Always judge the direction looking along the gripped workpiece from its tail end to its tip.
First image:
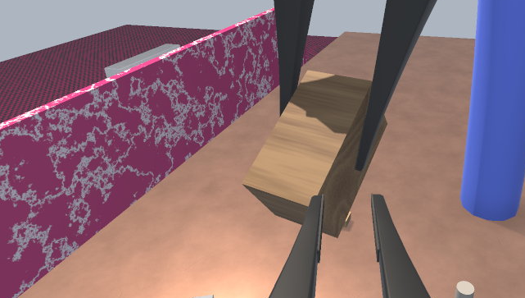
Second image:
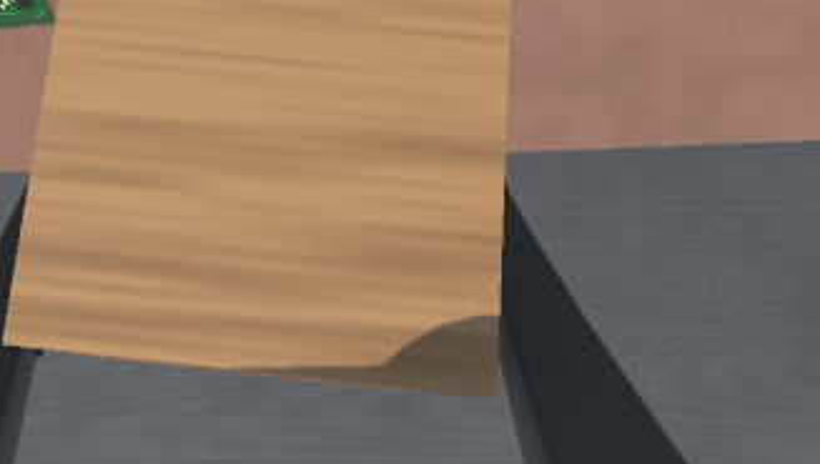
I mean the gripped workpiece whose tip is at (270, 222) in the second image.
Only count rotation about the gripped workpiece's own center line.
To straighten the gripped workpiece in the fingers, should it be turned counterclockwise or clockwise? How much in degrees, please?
7 deg counterclockwise
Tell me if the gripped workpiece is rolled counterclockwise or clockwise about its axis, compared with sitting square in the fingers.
Clockwise
